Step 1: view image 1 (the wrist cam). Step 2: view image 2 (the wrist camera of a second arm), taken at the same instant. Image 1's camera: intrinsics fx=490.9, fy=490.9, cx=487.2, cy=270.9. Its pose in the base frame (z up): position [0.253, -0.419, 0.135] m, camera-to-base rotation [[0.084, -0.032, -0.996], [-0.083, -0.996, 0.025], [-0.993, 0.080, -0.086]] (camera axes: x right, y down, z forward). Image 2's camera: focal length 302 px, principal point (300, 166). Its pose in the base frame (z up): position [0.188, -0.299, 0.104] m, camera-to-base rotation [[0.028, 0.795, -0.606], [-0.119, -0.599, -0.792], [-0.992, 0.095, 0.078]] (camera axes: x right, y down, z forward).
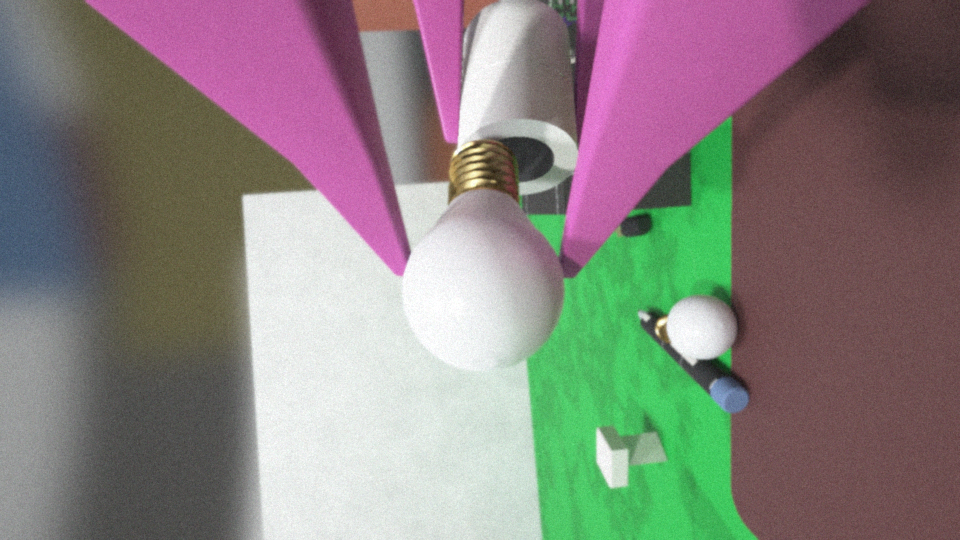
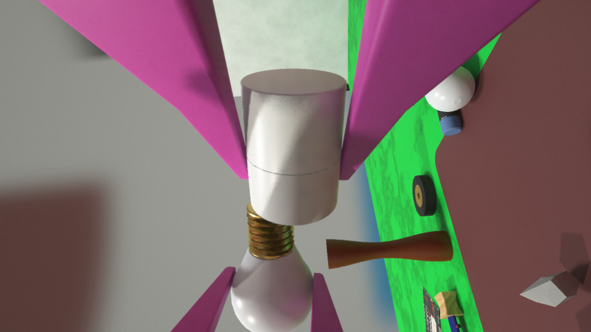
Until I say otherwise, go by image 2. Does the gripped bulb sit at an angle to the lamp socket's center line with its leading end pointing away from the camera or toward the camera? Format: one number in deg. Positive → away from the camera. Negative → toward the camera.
10

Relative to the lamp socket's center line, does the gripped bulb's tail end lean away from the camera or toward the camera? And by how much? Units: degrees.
Toward, 10 deg

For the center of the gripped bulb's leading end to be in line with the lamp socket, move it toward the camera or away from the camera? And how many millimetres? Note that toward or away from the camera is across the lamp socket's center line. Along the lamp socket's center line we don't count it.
Away, 0.6 mm

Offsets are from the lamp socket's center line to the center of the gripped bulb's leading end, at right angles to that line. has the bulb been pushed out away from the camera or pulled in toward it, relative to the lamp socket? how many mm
pulled in toward the camera, 0.6 mm
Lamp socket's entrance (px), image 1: (517, 161)
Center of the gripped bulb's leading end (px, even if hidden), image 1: (483, 164)
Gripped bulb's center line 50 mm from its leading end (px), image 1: (484, 348)
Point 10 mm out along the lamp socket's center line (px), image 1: (517, 194)
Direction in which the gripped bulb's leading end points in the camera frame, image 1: [-0.01, -0.82, 0.58]
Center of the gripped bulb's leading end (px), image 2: (269, 205)
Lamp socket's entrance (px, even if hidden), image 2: (294, 197)
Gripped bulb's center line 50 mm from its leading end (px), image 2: (274, 316)
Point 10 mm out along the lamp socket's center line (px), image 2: (294, 219)
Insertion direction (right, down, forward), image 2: [0.01, -0.87, -0.49]
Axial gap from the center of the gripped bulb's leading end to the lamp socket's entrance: 2.5 mm
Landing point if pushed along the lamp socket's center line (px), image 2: (269, 199)
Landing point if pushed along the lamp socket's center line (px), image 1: (484, 156)
